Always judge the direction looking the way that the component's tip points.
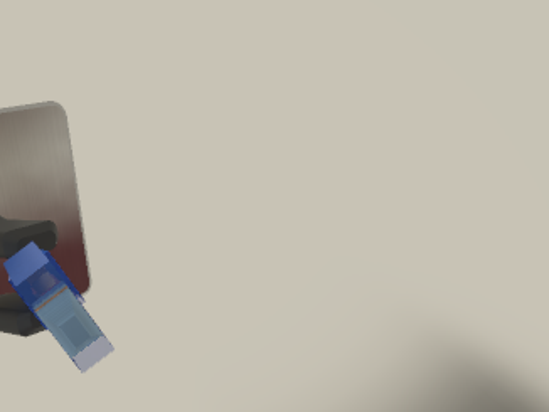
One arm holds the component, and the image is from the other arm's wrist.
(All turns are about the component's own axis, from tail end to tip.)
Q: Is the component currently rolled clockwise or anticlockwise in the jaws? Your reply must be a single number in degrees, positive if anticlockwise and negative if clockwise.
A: -27
